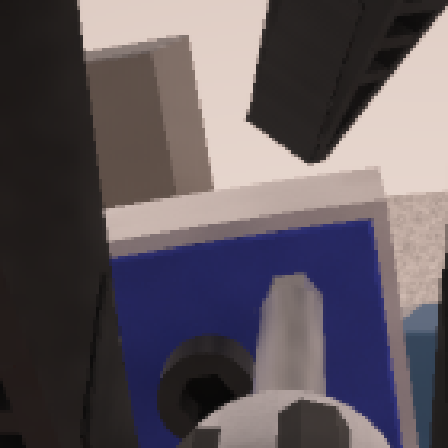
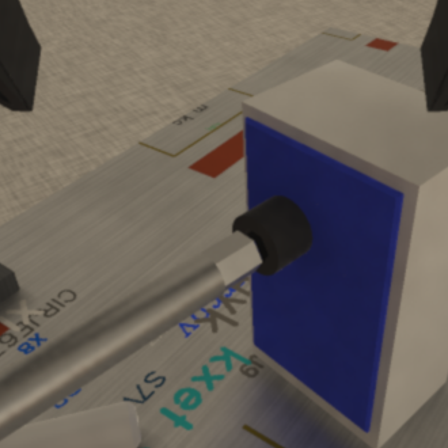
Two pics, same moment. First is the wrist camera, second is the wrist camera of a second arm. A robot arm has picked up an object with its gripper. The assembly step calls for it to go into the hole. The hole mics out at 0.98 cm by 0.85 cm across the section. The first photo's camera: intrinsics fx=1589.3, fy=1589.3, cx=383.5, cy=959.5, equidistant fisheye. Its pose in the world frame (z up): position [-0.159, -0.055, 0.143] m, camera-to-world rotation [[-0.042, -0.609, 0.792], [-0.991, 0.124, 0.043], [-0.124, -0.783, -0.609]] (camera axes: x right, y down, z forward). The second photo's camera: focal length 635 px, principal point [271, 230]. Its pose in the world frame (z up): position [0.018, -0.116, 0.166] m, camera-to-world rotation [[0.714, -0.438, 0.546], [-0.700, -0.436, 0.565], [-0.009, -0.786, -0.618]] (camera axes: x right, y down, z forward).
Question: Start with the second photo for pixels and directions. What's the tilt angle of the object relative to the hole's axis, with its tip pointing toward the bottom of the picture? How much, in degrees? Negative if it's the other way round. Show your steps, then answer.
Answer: Tip at [248, 250]
50 mm back along its center line: [9, 399]
If it were straight, that would be at [8, 398]
The difference has a component of 1.2 px toward the bottom of the picture
At about 6.52 px/mm, that's 1.2 / 6.52 = 0.2 mm
Its tail end leans asin(0.2 / 50) = 0° that way
Final answer: 0

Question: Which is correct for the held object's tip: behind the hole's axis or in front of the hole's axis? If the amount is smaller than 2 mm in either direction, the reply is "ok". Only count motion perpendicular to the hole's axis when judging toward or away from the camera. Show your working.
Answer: The second photo: tip at [248, 250], hole at [254, 246]
The first photo: tip at [292, 298], hole at [206, 400]
Let g be the gap along the axis, d the offset away from the second photo's camera, and s the offset downward in the second photo
s ≈ 0.0 mm
In the second photo it looks 1.5 mm out along the axis: 0.86 g + 0.52 d = 1.5
In the first photo it looks -17.8 mm out along the axis: 0.3 g + 0.89 d + 0.35 s = -17.8
Solving: g = 17.4 mm, d = -25.9 mm
Final answer: in front
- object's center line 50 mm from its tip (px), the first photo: [289, 395]
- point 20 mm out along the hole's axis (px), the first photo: [198, 438]
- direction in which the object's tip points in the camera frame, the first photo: [-0.04, -0.61, 0.79]
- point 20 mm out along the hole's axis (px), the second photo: [190, 285]
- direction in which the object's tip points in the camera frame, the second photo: [0.71, -0.44, 0.54]
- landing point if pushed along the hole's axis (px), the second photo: [309, 212]
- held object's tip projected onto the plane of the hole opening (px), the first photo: [293, 273]

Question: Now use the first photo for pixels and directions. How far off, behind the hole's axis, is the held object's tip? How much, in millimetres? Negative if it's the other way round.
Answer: -23.6

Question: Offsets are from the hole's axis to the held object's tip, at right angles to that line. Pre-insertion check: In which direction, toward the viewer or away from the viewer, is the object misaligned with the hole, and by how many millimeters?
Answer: Toward the viewer, 23.6 mm
